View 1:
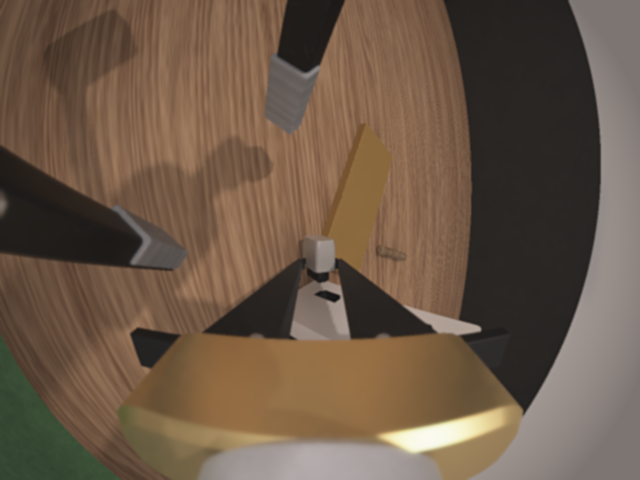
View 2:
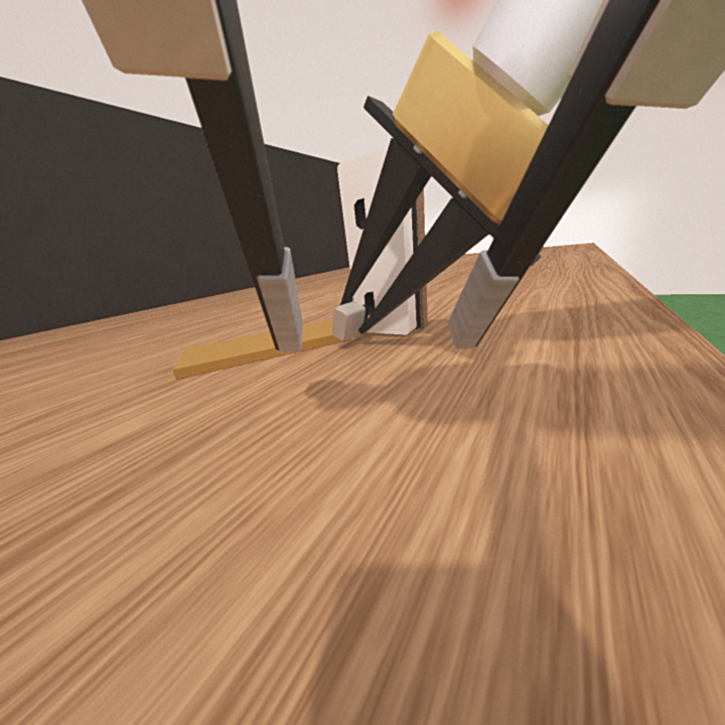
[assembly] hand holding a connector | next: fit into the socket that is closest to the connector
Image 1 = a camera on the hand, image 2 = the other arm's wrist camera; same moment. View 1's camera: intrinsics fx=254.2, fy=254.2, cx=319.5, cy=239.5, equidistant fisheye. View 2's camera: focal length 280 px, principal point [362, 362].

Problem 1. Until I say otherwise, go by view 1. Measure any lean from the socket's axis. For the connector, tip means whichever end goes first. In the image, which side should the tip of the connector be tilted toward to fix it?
Right

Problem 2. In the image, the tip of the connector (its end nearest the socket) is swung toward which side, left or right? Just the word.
left

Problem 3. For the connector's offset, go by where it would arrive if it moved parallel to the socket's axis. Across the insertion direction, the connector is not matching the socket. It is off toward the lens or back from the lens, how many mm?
Back from the lens, 5 mm.

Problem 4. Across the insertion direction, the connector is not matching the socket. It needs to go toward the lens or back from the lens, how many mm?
Toward the lens, 5 mm.

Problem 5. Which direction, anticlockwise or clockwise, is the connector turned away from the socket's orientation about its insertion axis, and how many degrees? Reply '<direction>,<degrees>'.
clockwise,19

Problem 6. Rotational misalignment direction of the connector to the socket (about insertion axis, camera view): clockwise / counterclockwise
clockwise

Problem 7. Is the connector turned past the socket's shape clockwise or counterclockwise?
clockwise

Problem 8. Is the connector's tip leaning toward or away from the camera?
It's leaning toward the camera.

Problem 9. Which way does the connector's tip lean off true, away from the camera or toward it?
Toward

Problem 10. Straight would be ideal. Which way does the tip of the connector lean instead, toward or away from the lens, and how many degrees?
Toward the lens, 7°

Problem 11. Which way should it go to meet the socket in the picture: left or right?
Right

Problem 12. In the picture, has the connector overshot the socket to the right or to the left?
It has overshot to the left.

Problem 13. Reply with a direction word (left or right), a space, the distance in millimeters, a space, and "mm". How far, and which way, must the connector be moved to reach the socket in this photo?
right 5 mm
